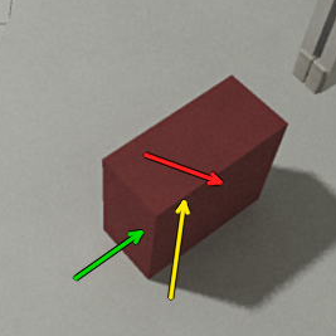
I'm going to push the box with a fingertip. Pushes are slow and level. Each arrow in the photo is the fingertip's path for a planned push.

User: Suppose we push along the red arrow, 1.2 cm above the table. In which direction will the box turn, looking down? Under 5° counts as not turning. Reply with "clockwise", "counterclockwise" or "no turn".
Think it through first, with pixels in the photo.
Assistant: The push goes from [145, 154] to [220, 182].
In the photo, it goes mostly right.
The center of mass is at [188, 181]. Projected to the push's height, it's at [184, 201].
The push's line passes above the center of mass.
Pushing right, above the center of mass, turns it clockwise.
Answer: clockwise
